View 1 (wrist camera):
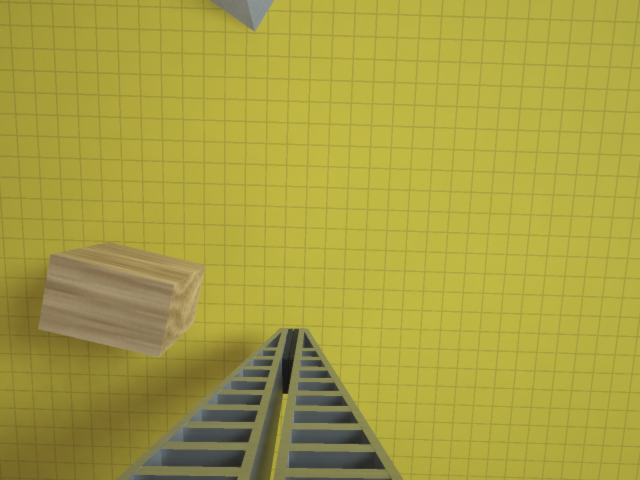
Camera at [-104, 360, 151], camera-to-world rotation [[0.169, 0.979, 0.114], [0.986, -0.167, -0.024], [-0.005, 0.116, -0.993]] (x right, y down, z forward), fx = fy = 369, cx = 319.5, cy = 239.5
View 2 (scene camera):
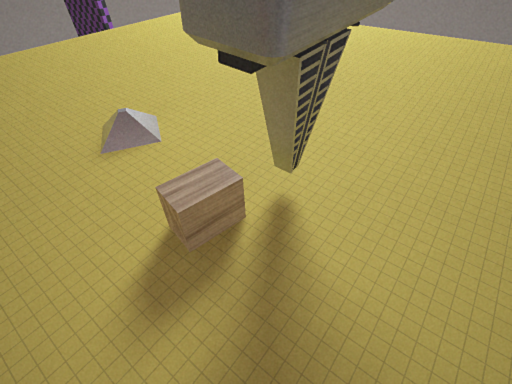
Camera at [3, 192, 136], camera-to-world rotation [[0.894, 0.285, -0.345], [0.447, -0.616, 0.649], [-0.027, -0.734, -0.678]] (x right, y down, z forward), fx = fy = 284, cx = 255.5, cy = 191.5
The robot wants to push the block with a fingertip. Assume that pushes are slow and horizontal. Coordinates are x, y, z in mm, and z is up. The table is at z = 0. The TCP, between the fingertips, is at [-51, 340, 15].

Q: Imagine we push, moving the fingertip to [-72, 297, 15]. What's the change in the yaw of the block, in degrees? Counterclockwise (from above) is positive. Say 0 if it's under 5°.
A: 0

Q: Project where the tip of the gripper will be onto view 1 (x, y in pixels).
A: [173, 308]

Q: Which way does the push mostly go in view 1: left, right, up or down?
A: left

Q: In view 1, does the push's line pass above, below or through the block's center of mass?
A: Through it
